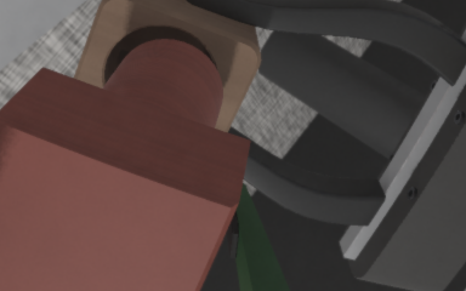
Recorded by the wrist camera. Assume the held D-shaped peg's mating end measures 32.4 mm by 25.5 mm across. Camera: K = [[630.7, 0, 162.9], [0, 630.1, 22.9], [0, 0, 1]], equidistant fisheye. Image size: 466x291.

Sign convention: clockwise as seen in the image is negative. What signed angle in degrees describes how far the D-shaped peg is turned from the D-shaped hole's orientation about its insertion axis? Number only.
5
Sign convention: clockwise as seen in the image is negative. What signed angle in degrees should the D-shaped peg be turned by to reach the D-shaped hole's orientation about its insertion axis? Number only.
-5
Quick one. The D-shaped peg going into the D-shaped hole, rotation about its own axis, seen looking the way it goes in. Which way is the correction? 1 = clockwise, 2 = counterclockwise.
1
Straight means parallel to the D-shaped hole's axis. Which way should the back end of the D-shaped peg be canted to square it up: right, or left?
It should be canted right.
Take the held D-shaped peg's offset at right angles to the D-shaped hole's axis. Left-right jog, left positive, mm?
3.4 mm
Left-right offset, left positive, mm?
-3.4 mm
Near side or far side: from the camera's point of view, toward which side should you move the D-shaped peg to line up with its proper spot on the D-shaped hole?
Near side
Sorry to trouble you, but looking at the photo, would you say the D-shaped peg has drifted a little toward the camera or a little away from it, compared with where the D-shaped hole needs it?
away
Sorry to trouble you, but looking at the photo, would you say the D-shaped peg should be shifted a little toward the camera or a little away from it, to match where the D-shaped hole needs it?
toward
